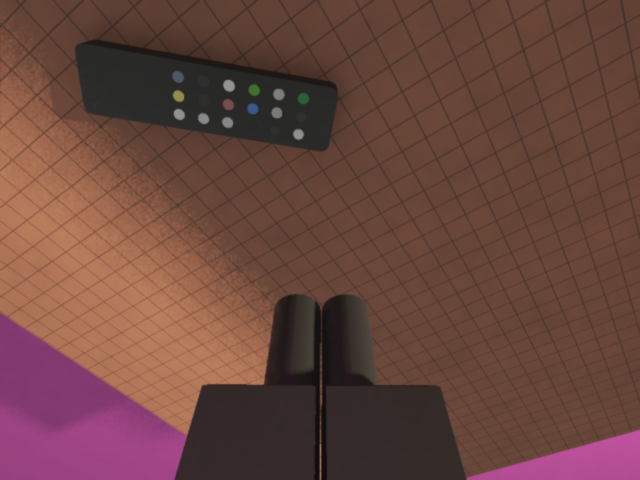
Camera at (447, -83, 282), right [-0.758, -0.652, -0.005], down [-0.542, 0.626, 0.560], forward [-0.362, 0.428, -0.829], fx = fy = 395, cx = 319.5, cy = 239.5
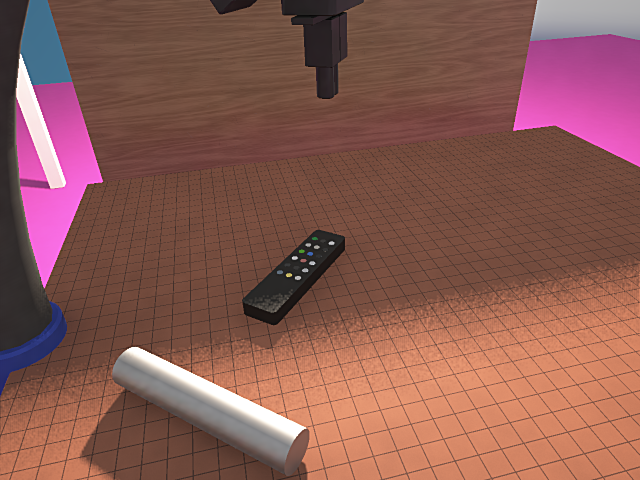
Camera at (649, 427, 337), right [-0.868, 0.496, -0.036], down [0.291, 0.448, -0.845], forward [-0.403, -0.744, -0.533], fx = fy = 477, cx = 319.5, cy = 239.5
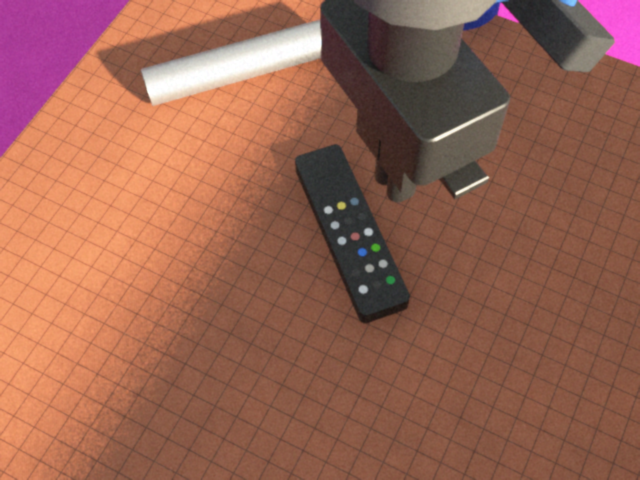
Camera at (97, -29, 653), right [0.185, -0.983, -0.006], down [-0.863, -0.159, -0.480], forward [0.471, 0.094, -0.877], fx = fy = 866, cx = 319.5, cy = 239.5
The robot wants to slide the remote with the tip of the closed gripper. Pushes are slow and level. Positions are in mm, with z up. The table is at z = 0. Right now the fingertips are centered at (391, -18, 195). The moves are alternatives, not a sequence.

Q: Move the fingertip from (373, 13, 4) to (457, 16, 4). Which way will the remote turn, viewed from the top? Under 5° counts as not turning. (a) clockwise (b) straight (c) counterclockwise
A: c

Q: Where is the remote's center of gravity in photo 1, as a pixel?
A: (213, 97)

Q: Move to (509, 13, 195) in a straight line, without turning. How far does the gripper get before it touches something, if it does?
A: All the way

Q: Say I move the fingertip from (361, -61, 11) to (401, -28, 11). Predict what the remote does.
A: It slides along with almost no turn.

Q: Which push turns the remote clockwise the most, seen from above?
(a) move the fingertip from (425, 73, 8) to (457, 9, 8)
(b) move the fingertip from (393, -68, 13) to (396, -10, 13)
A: (b)

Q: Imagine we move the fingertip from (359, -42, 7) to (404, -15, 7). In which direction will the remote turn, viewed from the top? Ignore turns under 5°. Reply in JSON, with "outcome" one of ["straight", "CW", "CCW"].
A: {"outcome": "straight"}

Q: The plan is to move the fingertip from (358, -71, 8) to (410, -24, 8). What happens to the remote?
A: It slides along with almost no turn.
